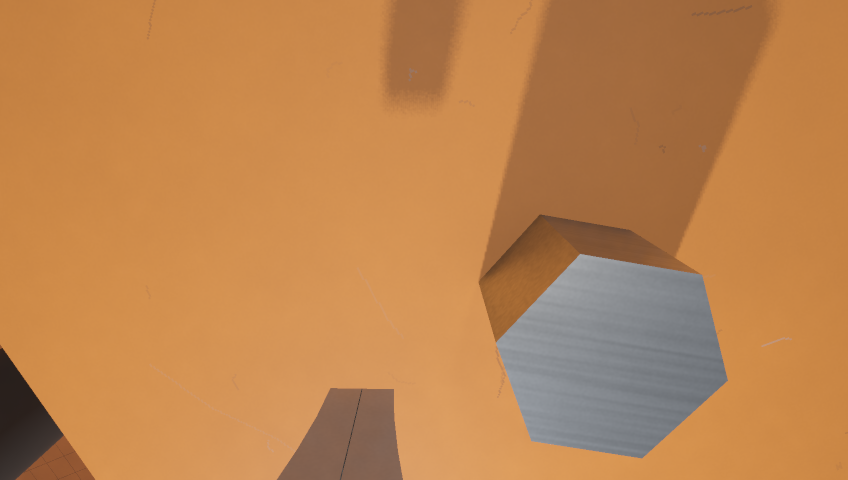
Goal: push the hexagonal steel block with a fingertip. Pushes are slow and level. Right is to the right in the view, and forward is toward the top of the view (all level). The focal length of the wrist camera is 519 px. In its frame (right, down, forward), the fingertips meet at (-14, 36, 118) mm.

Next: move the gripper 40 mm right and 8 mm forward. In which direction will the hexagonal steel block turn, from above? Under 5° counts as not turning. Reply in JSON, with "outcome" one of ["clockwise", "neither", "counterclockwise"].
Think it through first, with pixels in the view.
The push goes from (362, 399) to (540, 367).
In the view, it goes mostly right.
The center of mass is at (586, 324). Projected to the push's height, it's at (606, 352).
The push's line passes through the center of mass.
Pushing right, through the center of mass, slides it with almost no turn.
Answer: {"outcome": "neither"}
